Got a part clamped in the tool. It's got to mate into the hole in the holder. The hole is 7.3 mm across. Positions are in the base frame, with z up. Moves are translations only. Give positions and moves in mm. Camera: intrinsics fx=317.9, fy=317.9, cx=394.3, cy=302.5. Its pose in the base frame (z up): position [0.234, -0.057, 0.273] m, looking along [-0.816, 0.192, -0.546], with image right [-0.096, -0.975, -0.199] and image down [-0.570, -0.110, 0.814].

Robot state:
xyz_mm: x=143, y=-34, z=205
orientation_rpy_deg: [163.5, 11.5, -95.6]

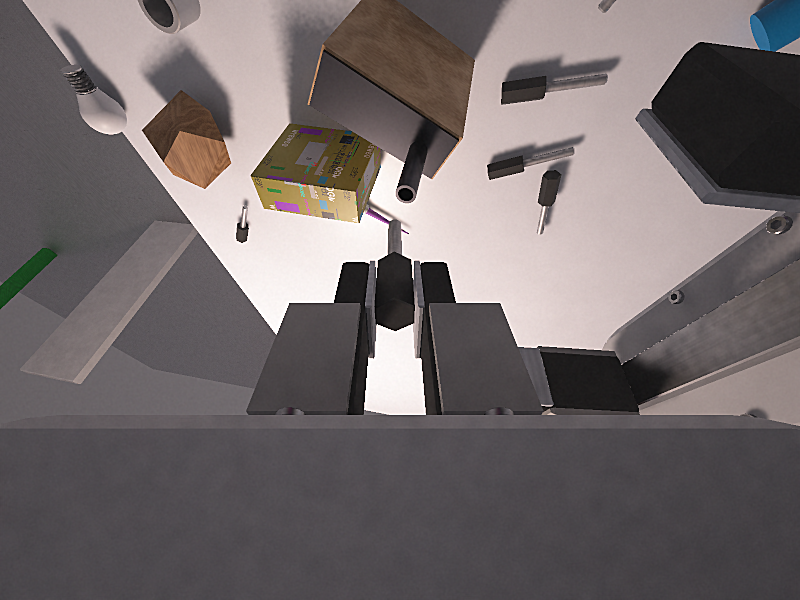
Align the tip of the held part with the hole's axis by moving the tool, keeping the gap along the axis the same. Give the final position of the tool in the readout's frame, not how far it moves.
x=151, y=-38, z=205
